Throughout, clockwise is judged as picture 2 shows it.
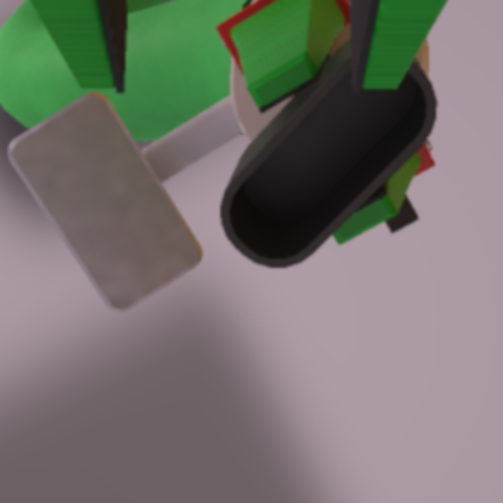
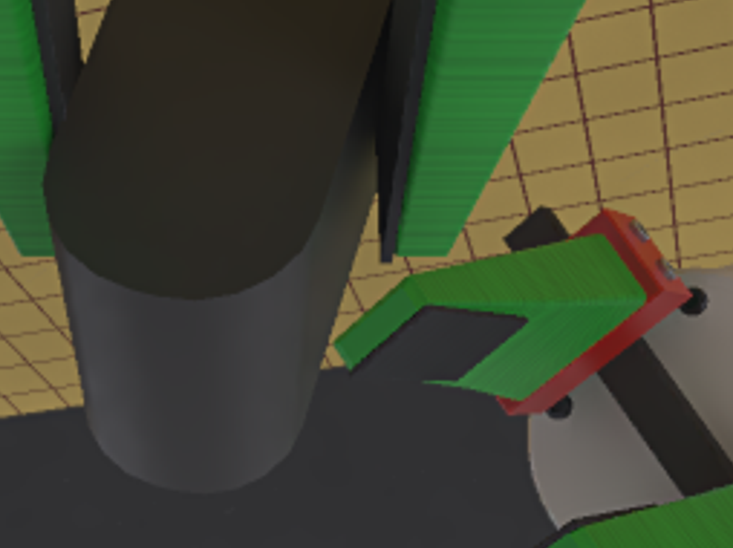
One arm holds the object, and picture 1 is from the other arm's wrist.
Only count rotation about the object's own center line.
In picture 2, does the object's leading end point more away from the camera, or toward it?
away

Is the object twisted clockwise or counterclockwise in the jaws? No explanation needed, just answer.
clockwise
